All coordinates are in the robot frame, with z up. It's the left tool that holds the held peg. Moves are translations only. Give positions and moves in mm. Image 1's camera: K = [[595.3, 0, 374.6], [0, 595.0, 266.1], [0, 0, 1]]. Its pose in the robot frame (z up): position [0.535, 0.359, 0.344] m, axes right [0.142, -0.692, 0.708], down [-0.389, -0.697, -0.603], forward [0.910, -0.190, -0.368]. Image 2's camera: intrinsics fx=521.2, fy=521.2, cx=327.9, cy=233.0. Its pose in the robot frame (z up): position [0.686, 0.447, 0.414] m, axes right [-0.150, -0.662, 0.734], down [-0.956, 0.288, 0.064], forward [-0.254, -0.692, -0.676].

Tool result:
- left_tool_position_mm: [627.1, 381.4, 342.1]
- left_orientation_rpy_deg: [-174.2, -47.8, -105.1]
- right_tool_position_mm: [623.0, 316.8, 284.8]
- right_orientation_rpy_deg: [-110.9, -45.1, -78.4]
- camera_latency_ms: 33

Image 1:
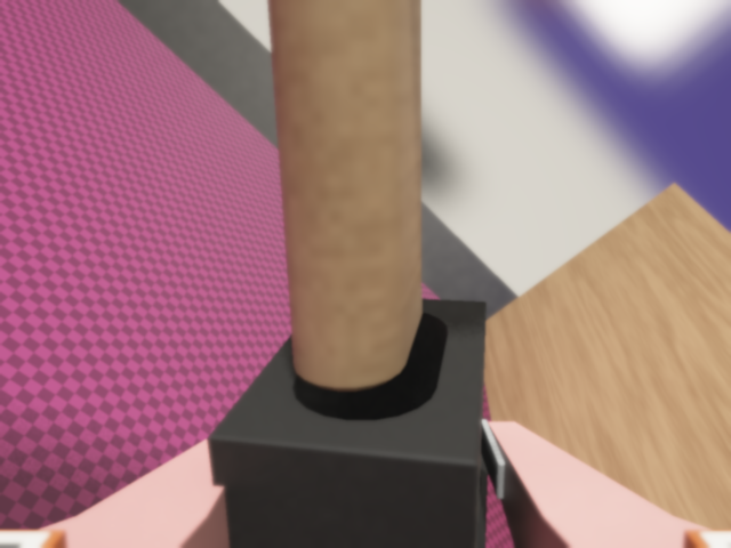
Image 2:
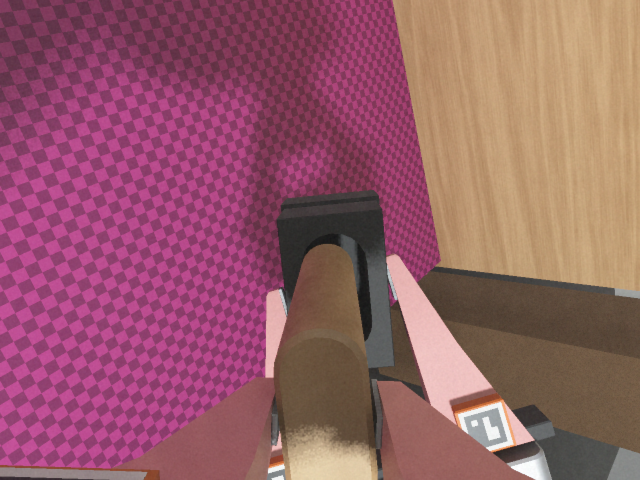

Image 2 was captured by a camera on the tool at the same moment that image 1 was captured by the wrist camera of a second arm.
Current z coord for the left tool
342.1
